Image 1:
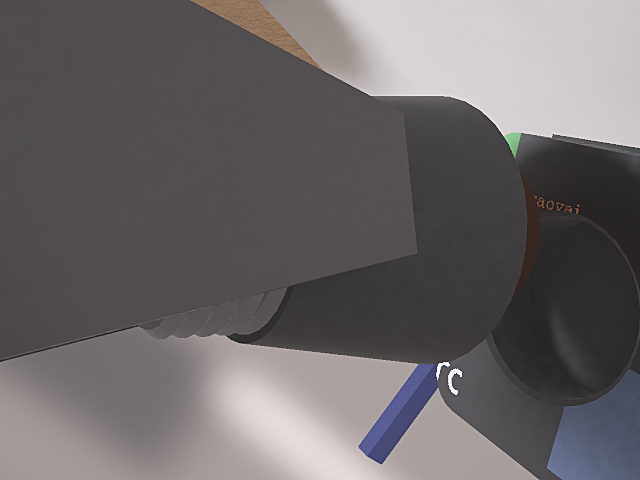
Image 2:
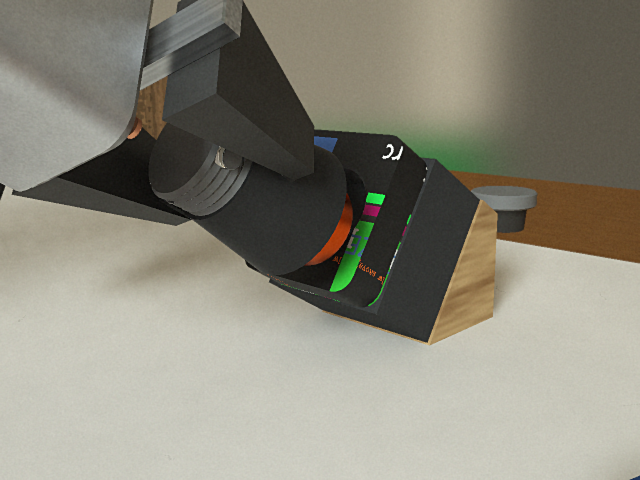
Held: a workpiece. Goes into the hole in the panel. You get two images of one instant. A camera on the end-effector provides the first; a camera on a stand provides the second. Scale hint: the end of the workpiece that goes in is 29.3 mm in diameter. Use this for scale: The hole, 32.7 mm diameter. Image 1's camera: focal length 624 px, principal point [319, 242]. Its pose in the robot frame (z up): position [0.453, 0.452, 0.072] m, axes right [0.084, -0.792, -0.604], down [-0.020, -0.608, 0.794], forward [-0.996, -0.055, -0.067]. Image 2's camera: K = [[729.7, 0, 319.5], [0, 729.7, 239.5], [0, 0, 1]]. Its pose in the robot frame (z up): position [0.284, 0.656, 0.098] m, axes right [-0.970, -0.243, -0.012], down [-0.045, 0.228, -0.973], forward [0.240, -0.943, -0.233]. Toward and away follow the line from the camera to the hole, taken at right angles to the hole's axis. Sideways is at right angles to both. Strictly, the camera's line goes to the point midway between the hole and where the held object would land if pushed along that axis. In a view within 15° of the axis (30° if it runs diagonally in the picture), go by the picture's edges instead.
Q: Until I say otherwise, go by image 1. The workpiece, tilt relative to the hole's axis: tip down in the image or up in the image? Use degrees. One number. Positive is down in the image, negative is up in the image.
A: 1
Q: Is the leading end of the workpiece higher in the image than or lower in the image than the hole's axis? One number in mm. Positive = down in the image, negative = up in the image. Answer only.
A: -13
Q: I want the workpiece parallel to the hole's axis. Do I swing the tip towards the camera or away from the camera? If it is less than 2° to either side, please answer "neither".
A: Towards
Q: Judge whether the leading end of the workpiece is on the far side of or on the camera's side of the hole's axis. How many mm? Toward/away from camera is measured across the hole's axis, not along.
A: Far side, 7 mm
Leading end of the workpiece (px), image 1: [474, 233]
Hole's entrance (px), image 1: [549, 307]
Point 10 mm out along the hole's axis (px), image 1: [510, 308]
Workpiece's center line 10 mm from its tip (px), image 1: [434, 231]
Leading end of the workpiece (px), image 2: [320, 225]
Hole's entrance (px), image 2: [326, 207]
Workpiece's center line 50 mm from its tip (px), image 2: [208, 161]
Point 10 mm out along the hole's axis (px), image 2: [309, 196]
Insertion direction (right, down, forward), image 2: [0.60, 0.38, 0.70]
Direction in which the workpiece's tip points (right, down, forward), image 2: [0.64, 0.36, 0.67]
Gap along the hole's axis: 11 mm
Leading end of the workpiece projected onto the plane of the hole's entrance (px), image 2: [338, 238]
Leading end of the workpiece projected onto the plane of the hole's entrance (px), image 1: [516, 234]
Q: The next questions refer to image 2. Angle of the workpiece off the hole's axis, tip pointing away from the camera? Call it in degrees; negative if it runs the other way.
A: -2
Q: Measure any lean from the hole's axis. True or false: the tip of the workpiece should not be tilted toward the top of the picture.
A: True
